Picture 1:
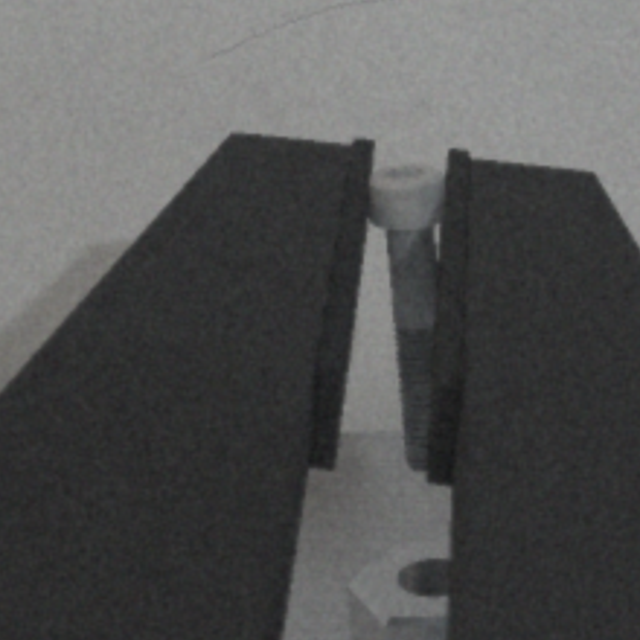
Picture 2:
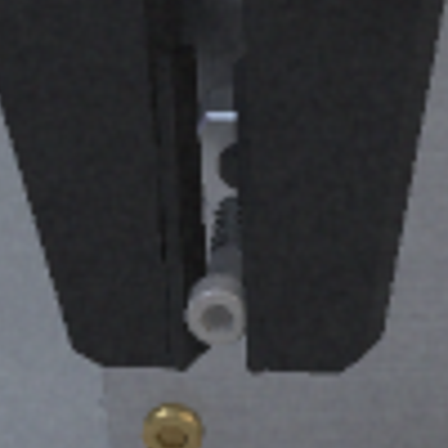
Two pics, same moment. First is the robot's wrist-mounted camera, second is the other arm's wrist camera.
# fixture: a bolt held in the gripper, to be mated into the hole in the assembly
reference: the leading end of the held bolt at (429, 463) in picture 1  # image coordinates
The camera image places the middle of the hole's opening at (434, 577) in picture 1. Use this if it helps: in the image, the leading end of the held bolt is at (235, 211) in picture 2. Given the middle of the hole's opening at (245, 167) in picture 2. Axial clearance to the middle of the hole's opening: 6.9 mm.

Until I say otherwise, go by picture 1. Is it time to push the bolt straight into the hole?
Yes. It's lined up and straight, so slide it straight in.
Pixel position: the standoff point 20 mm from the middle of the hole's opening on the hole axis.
(408, 254)
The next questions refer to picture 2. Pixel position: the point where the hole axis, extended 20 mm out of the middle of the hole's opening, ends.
(224, 283)
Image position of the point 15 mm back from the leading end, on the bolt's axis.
(220, 301)
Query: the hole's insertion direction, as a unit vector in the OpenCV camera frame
[-0.02, -0.55, 0.84]
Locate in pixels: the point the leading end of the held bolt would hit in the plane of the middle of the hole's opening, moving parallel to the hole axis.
(242, 172)
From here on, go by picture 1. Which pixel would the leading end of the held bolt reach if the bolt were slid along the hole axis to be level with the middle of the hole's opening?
(438, 573)
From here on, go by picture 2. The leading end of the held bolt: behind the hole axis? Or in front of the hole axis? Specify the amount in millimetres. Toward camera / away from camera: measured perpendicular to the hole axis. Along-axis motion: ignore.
Behind, 1 mm
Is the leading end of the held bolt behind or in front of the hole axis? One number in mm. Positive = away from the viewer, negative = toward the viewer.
1
